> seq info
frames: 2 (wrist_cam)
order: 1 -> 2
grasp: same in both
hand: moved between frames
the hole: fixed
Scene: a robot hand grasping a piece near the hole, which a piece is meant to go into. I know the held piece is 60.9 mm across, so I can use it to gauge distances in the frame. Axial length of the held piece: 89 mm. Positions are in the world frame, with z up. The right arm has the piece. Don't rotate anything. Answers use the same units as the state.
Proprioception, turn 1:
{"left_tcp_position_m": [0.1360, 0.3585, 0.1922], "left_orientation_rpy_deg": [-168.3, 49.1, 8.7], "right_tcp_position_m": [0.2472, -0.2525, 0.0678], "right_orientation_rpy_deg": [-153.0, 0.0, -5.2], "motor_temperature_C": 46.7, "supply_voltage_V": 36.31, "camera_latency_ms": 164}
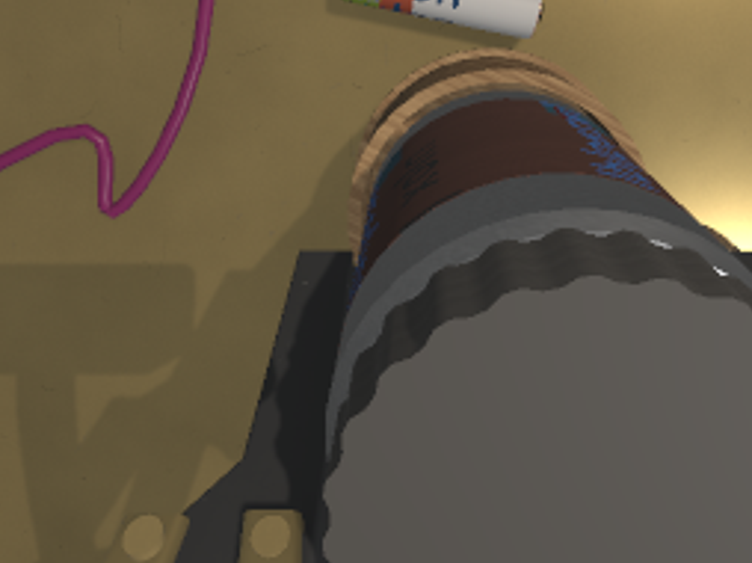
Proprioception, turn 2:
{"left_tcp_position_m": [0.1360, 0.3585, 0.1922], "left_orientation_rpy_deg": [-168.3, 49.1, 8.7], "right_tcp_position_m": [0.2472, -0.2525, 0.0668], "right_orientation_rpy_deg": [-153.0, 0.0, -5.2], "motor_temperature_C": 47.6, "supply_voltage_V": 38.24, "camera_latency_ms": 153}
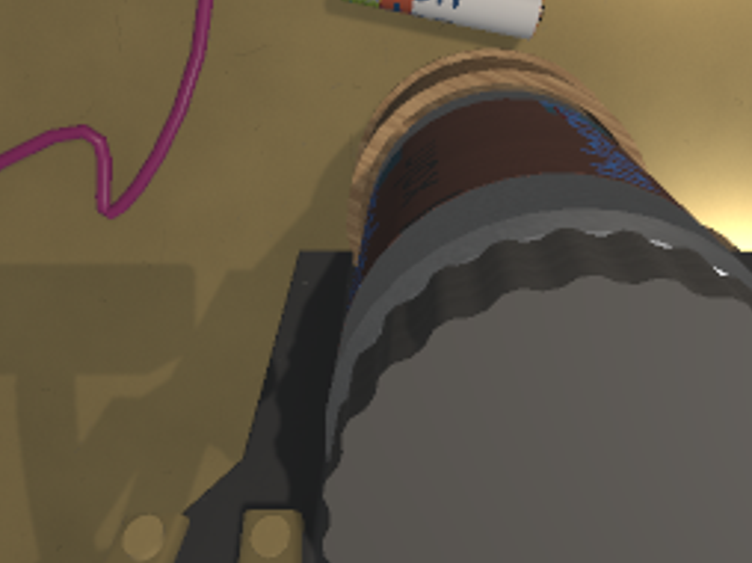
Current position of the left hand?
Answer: [0.1360, 0.3585, 0.1922]
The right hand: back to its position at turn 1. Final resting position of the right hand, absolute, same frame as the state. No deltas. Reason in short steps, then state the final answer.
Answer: Now at [0.2472, -0.2525, 0.0668]
Move by [0.0000, 0.0000, 0.0010]
x: 0.2472 + 0.0000 = 0.2472
y: -0.2525 + 0.0000 = -0.2525
z: 0.0668 + 0.0010 = 0.0678
So: [0.2472, -0.2525, 0.0678]
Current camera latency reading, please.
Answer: 153 ms
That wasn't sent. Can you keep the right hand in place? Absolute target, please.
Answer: [0.2472, -0.2525, 0.0668]
